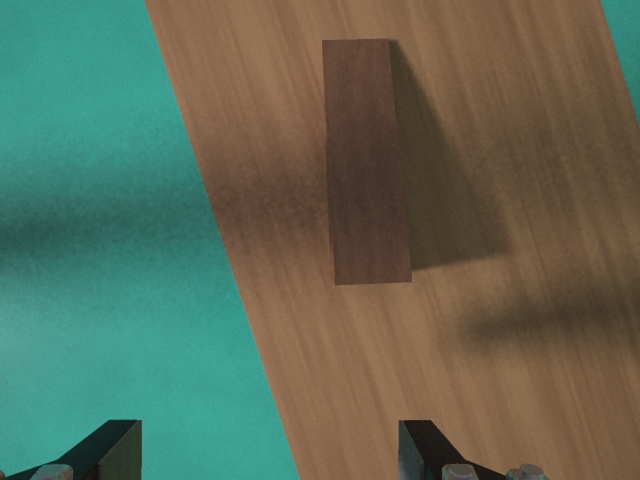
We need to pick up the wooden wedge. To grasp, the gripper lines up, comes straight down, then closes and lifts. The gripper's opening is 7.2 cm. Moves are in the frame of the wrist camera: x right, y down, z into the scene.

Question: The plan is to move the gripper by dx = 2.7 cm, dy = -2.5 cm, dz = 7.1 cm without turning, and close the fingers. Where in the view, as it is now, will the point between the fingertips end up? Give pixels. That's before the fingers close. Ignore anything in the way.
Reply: [348, 319]

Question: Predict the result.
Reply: The fingers miss it, and close on air.
